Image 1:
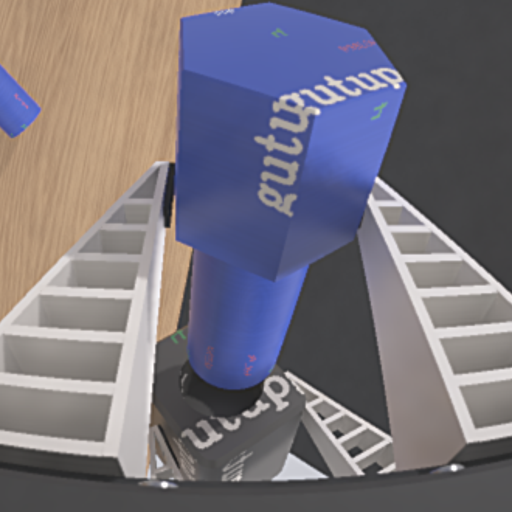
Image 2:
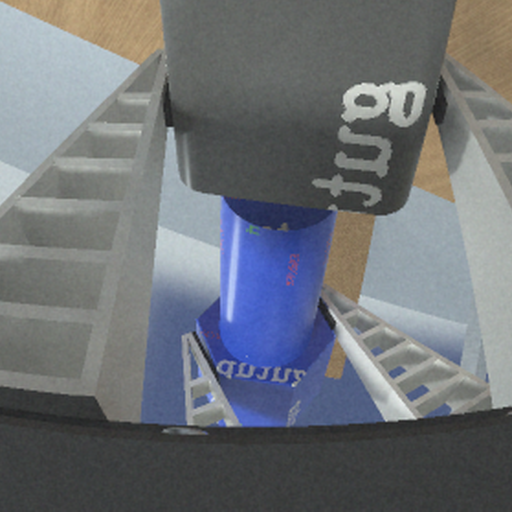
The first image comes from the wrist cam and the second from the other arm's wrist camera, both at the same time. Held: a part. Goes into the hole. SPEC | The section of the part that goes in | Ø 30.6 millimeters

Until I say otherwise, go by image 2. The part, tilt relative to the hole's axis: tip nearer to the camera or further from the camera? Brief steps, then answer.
Tip at (281, 185)
50 mm back along its center line: (269, 299)
If it were straight, that would be at (274, 289)
The difference has a component of 10.7 px nearer to the camera
At about 2.69 px/mm, that's 10.7 / 2.69 = 4.0 mm
Its rear end leans asin(4.0 / 50) = 5° that way, so its tip points further from the camera
Answer: Further
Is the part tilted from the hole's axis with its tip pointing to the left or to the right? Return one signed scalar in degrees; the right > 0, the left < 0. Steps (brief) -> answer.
Tip at (281, 185)
50 mm back along its center line: (269, 299)
If it were straight, that would be at (274, 289)
The difference has a component of 4.6 px to the left
At about 3.19 px/mm, that's 4.6 / 3.19 = 1.4 mm
Its rear end leans asin(1.4 / 50) = 2° that way, so its tip points to the right
Answer: 2
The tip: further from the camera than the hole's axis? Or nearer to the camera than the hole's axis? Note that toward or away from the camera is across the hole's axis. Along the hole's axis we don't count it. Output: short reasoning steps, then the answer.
Image 2: tip at (281, 185), hole at (295, 119)
Image 1: tip at (232, 349), hole at (221, 380)
Let g be the gap along the axis, d the offset away from image 2's camera, and s the offset to the right in image 2
s ≈ -2.5 mm
In image 2 it looks 16.9 mm out along the axis: 0.74 g - 0.67 d - 0.01 s = 16.9
In image 1 it looks 10.6 mm out along the axis: 0.5 g + 0.72 d - 0.48 s = 10.6
Solving: g = 21.3 mm, d = -1.7 mm
Answer: Nearer
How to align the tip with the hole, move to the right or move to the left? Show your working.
Tip at (281, 185), hole at (295, 119)
Gap along the axis ≈ 21.3 mm
Pushed straight in, it lands at (284, 124)
Its miss has a component of 11.0 px to the left
Scale that way ≈ 4.34 px/mm
Offset = 11.0 / 4.34 = 2.5 mm
Answer: Right
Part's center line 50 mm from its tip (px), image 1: (251, 252)
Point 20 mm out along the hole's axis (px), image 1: (223, 351)
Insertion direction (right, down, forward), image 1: [0.01, 0.79, 0.62]
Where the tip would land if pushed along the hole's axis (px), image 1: (230, 380)
